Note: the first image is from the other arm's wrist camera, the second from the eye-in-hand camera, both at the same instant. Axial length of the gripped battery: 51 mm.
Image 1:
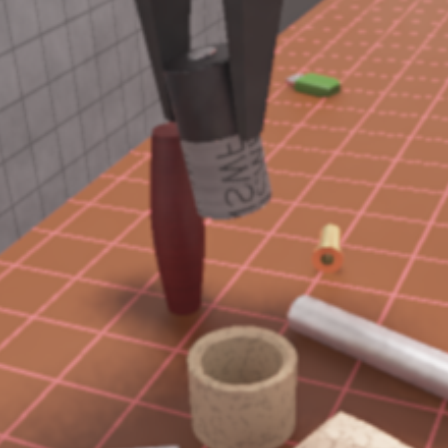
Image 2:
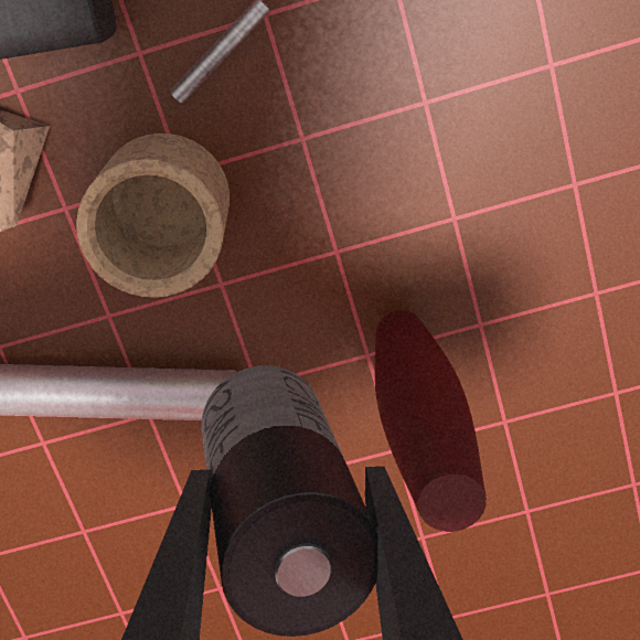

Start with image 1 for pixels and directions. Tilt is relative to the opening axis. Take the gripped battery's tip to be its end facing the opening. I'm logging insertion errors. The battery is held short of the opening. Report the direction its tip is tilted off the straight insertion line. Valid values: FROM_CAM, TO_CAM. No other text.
TO_CAM
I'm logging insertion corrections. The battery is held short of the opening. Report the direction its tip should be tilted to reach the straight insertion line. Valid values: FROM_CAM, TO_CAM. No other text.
FROM_CAM
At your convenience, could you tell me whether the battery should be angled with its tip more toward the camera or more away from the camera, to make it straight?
Away
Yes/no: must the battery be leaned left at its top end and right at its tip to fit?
no
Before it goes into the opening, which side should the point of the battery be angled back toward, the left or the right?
It should be angled back toward the left.
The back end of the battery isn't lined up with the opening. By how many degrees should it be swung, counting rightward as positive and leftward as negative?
+10°
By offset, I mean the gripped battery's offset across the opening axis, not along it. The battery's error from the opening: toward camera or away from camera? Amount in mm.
Away from camera, 42 mm.
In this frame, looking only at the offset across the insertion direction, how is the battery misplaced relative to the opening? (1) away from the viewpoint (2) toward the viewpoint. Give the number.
1
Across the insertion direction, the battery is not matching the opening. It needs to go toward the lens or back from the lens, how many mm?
Toward the lens, 42 mm.
